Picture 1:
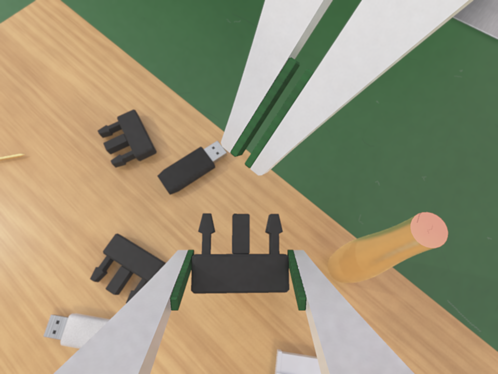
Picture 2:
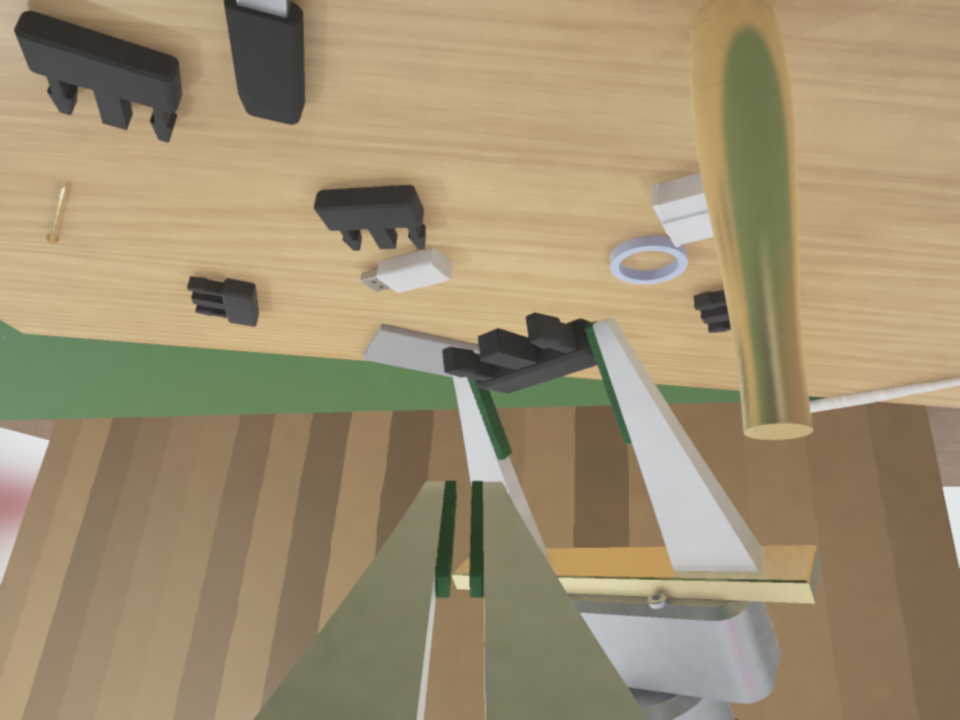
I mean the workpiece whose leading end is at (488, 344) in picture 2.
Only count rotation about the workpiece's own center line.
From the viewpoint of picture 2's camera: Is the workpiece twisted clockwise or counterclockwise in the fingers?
Counterclockwise
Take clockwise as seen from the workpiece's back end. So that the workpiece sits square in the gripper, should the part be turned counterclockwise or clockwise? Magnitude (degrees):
Counterclockwise, 5°
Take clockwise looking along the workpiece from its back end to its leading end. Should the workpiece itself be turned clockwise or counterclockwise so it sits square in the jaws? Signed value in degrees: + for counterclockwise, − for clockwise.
5
